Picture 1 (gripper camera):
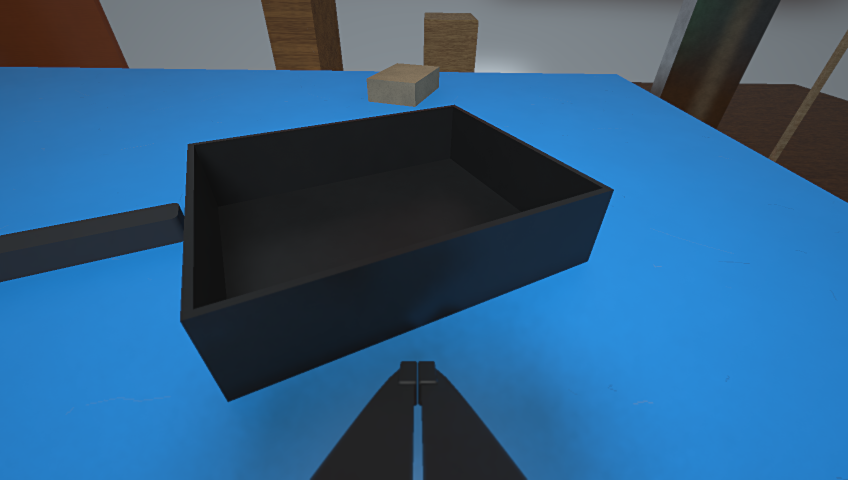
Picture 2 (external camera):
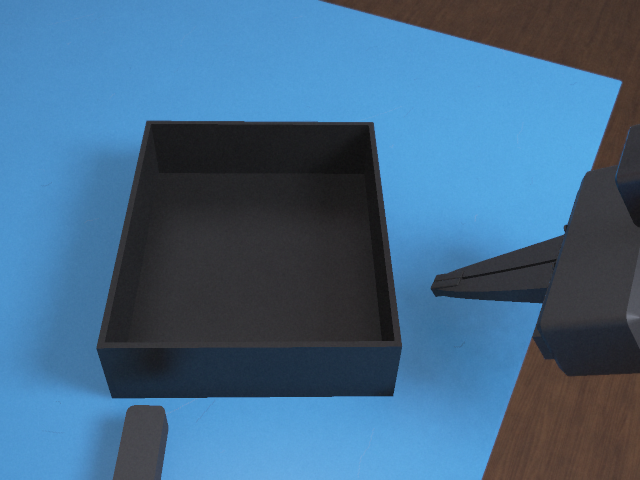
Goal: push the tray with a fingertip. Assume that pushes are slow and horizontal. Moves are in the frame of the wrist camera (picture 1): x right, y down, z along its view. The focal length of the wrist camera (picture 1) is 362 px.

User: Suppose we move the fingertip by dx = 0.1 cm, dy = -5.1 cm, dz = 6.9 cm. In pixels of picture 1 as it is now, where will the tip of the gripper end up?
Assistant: (422, 243)

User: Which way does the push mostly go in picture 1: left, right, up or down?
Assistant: up

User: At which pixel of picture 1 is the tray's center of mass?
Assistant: (382, 213)

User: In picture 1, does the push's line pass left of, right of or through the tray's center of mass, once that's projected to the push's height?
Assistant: Right of it

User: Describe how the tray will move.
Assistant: It slides, and turns counterclockwise by about 5° (seen from above).

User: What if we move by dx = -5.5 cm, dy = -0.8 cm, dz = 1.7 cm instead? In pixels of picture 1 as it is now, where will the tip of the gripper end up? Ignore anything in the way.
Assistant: (297, 340)

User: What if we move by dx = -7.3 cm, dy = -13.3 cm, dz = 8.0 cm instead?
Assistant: (303, 113)

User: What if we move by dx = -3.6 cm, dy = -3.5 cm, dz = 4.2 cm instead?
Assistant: (350, 274)

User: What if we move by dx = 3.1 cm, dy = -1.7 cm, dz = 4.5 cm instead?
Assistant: (476, 309)

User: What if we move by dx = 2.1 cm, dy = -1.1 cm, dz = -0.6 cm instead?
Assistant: (471, 349)

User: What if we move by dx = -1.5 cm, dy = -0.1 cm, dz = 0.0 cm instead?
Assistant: (381, 369)

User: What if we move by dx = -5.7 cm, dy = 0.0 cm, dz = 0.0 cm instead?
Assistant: (276, 371)
